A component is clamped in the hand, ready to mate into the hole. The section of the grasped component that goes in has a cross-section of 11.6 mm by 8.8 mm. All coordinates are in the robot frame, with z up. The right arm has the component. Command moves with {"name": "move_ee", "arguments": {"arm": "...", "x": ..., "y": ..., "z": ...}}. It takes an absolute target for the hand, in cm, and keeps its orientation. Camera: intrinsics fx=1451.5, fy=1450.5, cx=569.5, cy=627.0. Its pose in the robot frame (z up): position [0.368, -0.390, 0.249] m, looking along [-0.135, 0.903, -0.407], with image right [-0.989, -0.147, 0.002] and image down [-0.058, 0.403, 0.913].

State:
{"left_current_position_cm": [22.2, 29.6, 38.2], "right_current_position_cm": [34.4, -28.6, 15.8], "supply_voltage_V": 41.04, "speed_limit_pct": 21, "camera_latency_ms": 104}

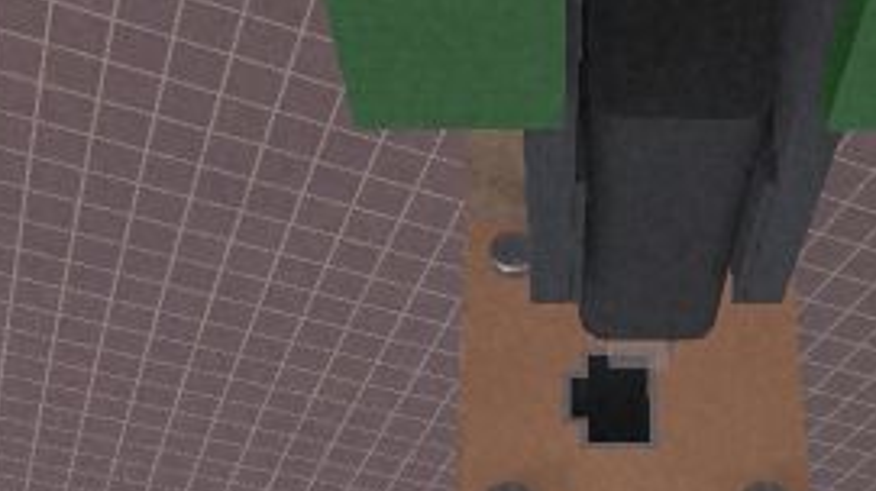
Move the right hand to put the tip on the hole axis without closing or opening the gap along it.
{"name": "move_ee", "arguments": {"arm": "right", "x": 34.6, "y": -28.6, "z": 16.0}}
